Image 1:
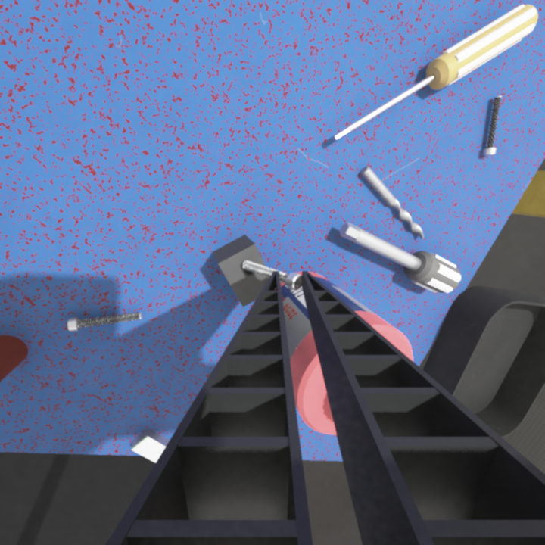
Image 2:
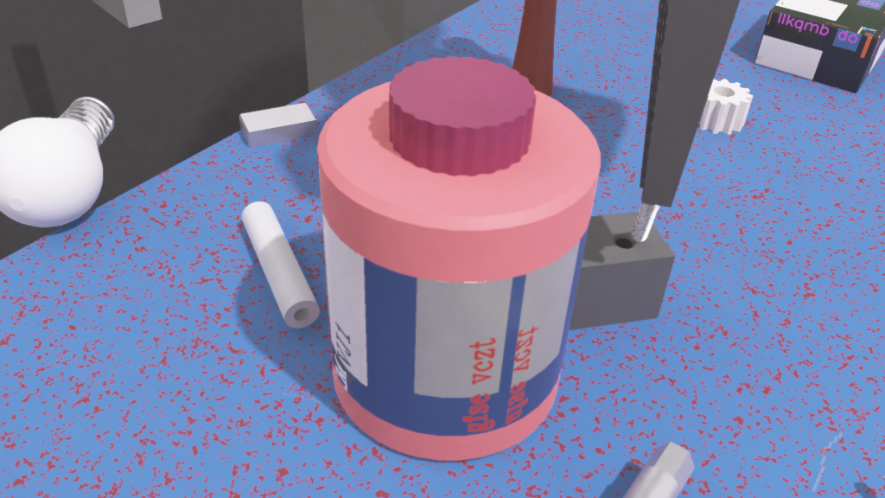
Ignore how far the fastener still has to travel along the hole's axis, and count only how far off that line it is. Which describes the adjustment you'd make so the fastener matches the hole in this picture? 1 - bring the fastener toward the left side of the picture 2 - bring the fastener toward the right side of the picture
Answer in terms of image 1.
2

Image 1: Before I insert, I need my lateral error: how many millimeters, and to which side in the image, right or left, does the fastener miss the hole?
2.6 mm, left

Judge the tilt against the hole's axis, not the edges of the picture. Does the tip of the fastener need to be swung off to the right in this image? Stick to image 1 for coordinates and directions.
Yes.

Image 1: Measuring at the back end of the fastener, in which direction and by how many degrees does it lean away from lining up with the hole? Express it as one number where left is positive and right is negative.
-28°

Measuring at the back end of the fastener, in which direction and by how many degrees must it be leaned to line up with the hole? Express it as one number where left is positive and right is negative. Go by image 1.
+28°

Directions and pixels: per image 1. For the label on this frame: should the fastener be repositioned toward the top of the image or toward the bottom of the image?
Bottom
